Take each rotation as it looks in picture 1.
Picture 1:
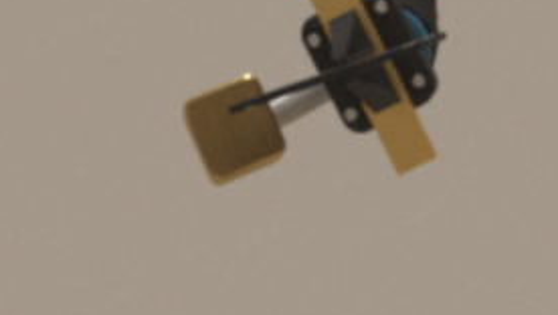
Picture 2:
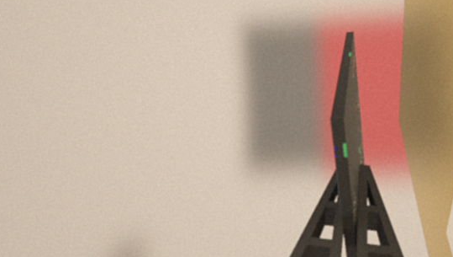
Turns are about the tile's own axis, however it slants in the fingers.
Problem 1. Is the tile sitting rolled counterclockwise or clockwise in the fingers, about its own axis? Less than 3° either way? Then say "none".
clockwise
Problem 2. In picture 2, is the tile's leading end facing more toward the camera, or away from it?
away
